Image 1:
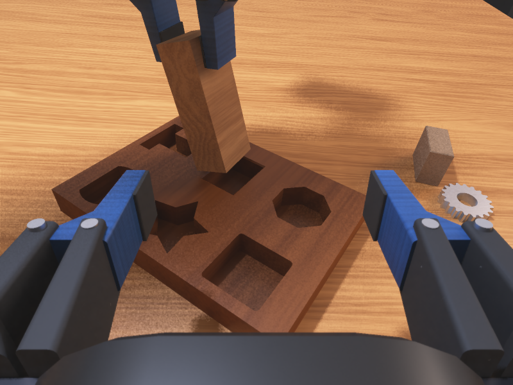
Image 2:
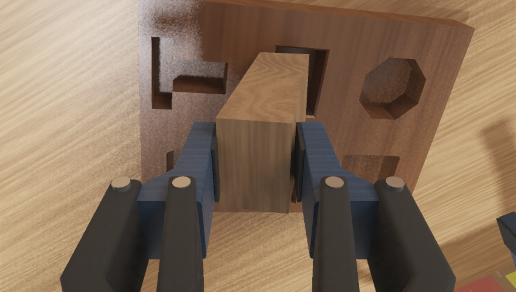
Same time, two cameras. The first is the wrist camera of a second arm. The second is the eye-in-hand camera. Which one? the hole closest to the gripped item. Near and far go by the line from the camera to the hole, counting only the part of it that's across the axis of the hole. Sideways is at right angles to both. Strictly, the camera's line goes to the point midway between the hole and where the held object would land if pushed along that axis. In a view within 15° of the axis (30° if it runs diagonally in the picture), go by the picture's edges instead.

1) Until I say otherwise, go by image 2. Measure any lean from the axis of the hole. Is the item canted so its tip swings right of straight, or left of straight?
Right

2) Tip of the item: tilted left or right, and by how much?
Right by 14°

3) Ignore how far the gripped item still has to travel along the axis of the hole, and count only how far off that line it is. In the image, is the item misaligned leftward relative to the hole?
Yes

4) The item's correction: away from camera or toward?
Away from the camera.

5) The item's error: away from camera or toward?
Toward the camera.

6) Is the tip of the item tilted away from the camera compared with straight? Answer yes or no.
yes

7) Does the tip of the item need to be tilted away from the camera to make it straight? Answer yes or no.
no

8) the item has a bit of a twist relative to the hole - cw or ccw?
ccw

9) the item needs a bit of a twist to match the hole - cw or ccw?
cw

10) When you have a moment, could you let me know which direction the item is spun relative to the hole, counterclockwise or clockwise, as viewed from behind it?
Counterclockwise
